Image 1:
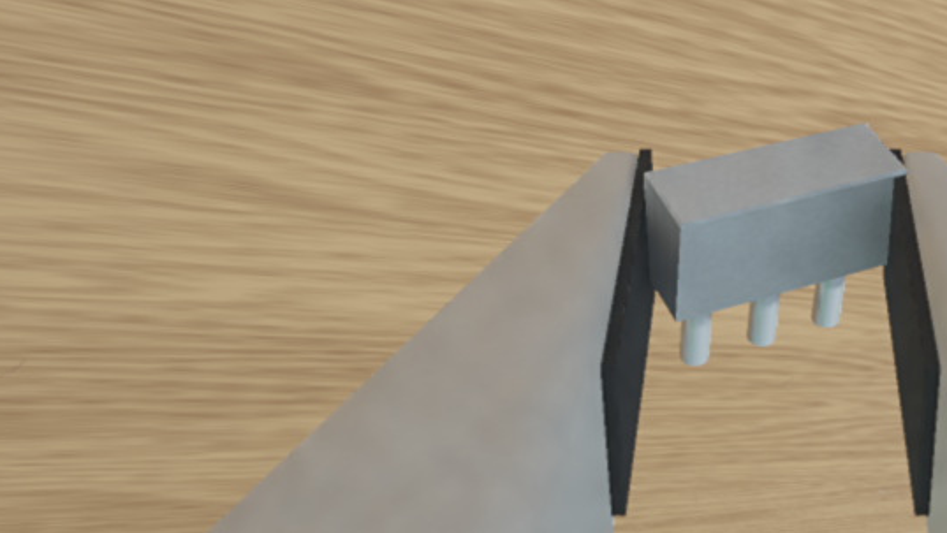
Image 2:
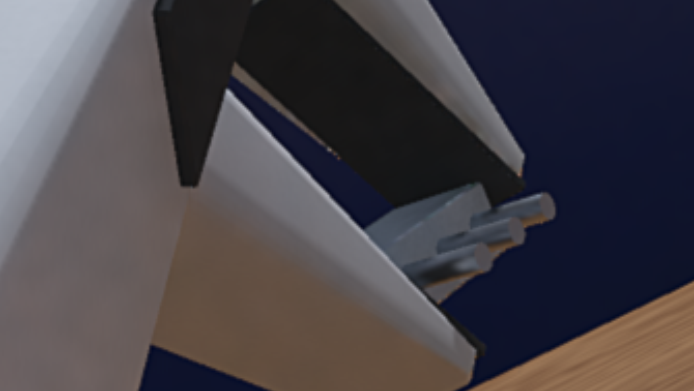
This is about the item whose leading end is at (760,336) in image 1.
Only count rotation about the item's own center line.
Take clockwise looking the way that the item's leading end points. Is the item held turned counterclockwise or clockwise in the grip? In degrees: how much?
26.3° counterclockwise
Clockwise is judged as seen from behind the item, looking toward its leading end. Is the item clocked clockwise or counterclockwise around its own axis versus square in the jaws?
counterclockwise
